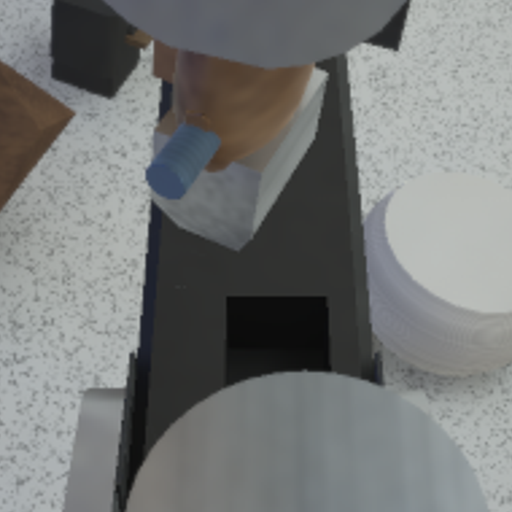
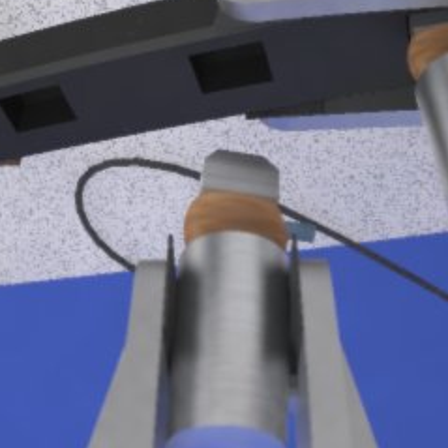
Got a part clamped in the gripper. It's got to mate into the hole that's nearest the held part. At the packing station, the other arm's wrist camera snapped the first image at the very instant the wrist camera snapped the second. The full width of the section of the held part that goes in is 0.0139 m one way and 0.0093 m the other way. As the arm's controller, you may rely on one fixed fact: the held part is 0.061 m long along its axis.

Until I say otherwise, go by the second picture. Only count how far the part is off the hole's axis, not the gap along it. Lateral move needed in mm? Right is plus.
-1.2 mm
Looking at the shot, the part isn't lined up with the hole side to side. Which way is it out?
Right
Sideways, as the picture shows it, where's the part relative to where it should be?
Too far right
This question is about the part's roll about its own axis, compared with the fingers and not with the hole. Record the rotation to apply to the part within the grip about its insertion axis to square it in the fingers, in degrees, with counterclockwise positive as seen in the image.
+11°
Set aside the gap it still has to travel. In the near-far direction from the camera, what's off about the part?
It's too far from the camera.
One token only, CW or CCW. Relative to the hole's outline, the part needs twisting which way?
CCW
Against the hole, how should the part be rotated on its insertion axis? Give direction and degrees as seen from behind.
Anticlockwise 24°
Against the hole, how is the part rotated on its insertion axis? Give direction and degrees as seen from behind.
Clockwise 24°
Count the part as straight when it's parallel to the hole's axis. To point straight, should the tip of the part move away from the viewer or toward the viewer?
toward
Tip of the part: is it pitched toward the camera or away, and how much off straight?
Away, 6°
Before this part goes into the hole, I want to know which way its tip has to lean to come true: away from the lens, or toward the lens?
Toward the lens
